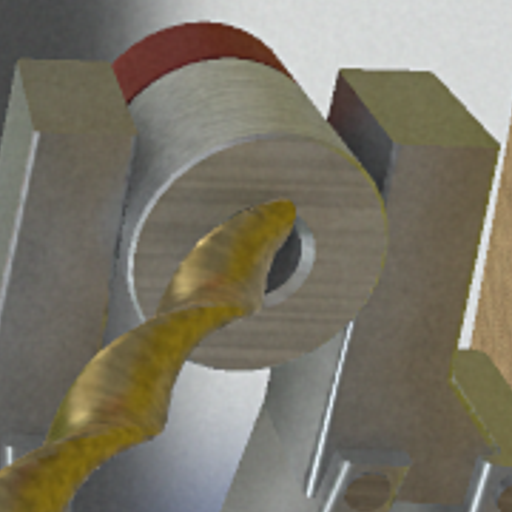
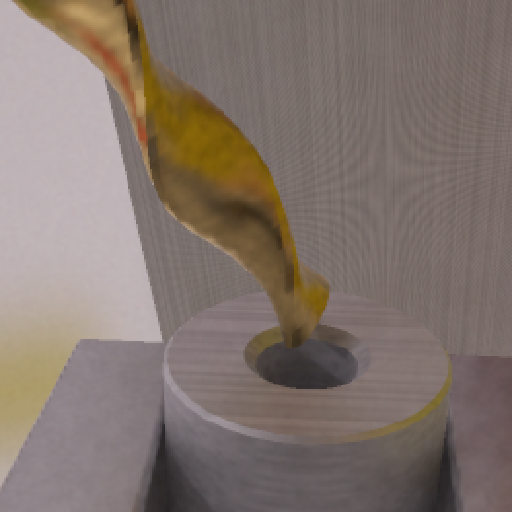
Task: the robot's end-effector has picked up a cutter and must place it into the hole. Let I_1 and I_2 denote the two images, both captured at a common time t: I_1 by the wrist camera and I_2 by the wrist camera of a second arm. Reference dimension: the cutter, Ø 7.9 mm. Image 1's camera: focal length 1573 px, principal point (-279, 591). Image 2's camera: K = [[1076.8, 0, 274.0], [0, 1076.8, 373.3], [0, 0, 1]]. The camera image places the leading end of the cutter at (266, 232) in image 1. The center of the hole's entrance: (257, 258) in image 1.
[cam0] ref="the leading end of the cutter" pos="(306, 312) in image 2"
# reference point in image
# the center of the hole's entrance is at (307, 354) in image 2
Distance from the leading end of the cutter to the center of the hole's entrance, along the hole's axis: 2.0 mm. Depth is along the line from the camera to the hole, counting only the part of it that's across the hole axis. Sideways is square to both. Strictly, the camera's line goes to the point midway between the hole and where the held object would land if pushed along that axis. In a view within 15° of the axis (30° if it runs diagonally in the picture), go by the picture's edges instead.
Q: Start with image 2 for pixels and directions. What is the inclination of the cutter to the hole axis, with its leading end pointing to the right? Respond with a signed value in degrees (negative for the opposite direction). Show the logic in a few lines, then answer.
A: Leading end at (306, 312)
20 mm back along its center line: (168, 120)
If it were straight, that would be at (317, 66)
The difference has a component of 145.4 px to the left
At about 14.14 px/mm, that's 145.4 / 14.14 = 10.3 mm
Its rear end leans asin(10.3 / 20) = 31° that way, so its leading end points to the right
So: 31

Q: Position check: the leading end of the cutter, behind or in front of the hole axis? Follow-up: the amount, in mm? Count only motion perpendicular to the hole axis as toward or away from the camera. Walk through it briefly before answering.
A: Image 2: leading end at (306, 312), hole at (307, 354)
Image 1: leading end at (266, 232), hole at (257, 258)
Let g be the gap along the axis, d the offset away from image 2's camera, and s the offset to the right in image 2
s ≈ -0.2 mm
In image 2 it looks 3.4 mm out along the axis: 0.85 g + 0.52 d = 3.4
In image 1 it looks -1.6 mm out along the axis: 0.43 g - 0.74 d + 0.52 s = -1.6
Solving: g = 2.0 mm, d = 3.2 mm
So: Behind, 3.2 mm

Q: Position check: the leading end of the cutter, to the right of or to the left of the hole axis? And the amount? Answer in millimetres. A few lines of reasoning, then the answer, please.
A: Leading end at (306, 312), hole at (307, 354)
Gap along the axis ≈ 2.0 mm
Pushed straight in, it lands at (306, 334)
Its miss has a component of 2.5 px to the left
Scale that way ≈ 12.4 px/mm
Offset = 2.5 / 12.4 = 0.2 mm
So: Left, 0.2 mm

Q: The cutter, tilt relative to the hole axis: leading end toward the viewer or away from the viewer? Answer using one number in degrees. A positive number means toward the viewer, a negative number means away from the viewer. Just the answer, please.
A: -11
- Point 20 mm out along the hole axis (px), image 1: (307, 353)
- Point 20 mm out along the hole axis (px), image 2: (318, 109)
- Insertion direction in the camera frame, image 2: [-0.02, 0.84, 0.54]
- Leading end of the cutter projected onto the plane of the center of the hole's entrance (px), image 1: (262, 224)
